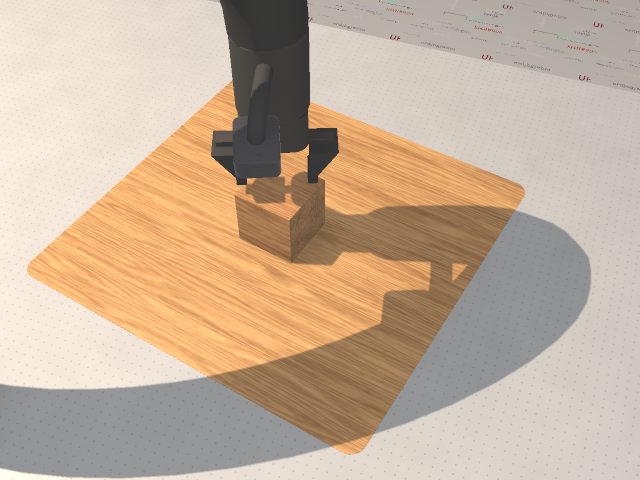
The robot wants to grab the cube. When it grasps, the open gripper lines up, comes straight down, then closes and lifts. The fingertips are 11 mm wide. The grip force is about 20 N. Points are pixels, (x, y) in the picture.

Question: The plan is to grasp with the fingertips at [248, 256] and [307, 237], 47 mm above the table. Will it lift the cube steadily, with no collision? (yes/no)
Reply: no
